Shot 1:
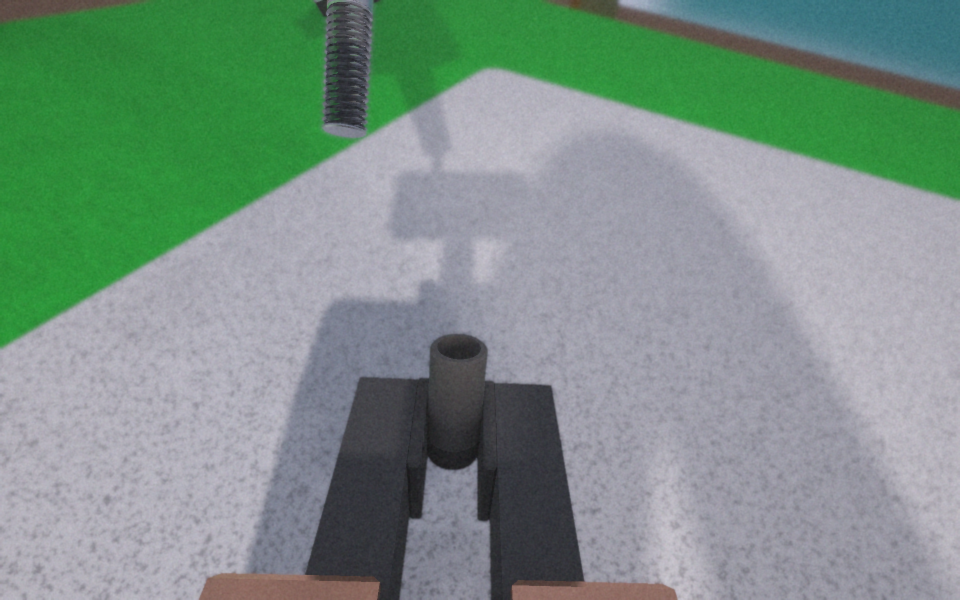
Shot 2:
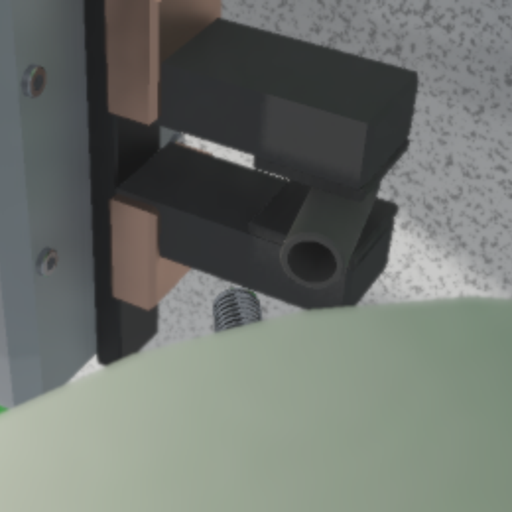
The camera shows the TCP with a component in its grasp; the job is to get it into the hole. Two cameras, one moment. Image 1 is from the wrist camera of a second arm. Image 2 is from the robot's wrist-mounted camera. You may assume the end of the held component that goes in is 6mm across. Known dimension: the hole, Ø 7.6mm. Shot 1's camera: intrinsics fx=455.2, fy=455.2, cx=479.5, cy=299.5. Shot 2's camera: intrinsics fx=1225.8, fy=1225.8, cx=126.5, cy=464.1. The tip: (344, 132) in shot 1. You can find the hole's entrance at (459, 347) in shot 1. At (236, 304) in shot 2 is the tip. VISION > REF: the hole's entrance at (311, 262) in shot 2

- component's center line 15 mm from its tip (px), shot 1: (350, 15)
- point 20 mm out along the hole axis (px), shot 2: (274, 344)
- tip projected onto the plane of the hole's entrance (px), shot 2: (310, 160)
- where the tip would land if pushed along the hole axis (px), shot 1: (356, 347)

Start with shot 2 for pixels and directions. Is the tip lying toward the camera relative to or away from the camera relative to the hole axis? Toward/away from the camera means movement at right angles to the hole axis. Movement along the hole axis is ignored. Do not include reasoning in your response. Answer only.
toward

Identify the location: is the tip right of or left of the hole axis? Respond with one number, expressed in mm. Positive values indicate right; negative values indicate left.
-6.6

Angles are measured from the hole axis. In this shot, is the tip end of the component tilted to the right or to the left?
It's tilted to the left.

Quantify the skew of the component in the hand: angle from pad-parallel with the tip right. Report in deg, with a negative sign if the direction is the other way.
0
